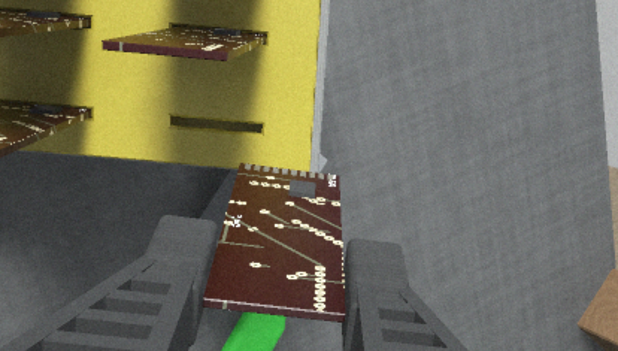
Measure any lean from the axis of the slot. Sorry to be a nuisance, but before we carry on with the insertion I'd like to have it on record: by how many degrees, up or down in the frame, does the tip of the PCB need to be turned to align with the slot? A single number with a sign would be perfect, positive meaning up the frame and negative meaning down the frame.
-7°

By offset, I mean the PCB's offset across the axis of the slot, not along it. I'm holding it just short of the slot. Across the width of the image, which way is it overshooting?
To the right.

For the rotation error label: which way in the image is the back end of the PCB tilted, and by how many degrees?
Right, 2°

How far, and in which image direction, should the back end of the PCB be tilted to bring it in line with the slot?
2° to the left

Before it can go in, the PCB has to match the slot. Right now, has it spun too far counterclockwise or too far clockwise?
clockwise

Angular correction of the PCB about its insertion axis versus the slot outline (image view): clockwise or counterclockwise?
counterclockwise

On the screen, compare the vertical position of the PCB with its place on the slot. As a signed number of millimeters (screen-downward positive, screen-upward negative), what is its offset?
+6.5 mm
